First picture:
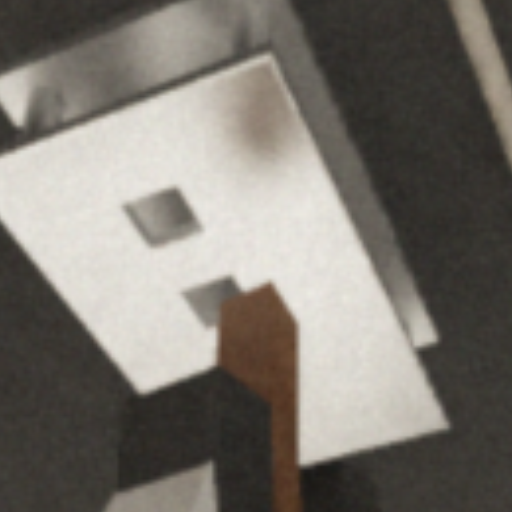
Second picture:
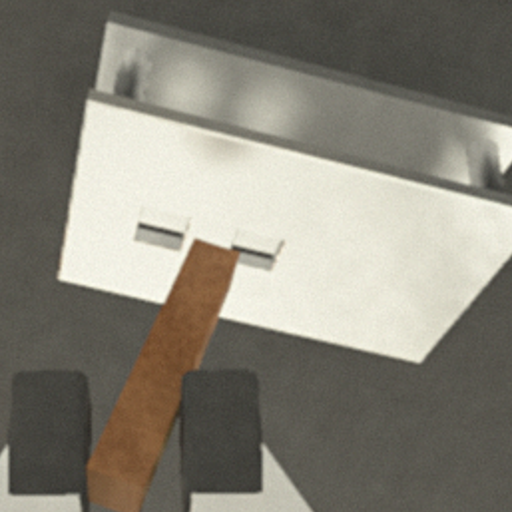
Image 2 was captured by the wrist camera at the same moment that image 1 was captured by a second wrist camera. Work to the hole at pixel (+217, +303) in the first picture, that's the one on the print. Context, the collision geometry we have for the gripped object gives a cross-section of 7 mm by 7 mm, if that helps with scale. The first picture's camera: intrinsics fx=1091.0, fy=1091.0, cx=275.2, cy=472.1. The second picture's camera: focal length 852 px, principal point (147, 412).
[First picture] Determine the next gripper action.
Swing the gripped object's rear end 13° further from the camera, pivoting on its tip. Roll it 6° clockwise, as seen from its rear end. Shift the gripped object 5.4 mm to the left and 12.3 mm further from the camera. Then push it straight in.
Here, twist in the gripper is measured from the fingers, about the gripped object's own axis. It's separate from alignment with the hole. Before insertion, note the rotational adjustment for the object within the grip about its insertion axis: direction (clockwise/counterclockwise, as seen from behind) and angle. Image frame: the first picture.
Counterclockwise, 7°
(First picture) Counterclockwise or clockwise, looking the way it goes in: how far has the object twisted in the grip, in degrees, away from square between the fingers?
clockwise, 7 degrees
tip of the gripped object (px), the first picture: (260, 313)
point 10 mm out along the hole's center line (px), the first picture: (215, 357)
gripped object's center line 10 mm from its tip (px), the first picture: (257, 360)
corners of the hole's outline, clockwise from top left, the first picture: (178, 292), (232, 274), (256, 314), (204, 330)
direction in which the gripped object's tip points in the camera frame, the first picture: [0.01, -0.65, 0.76]
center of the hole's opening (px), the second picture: (254, 251)
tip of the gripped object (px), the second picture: (213, 262)
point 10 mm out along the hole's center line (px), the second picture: (250, 298)
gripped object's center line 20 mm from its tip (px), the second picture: (171, 357)
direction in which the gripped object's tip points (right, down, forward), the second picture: [0.32, -0.74, 0.59]
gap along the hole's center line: 13.8 mm
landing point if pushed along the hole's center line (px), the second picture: (221, 196)
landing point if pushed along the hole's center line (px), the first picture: (260, 235)
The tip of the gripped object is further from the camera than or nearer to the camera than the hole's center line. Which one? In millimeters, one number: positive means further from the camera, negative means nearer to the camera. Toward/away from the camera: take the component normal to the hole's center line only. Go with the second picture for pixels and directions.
-11.8
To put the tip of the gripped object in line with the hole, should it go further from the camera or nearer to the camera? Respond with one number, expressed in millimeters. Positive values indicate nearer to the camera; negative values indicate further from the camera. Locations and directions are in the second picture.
-11.8
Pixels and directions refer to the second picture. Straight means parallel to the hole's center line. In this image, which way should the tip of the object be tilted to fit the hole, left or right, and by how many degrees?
Left, 11 degrees
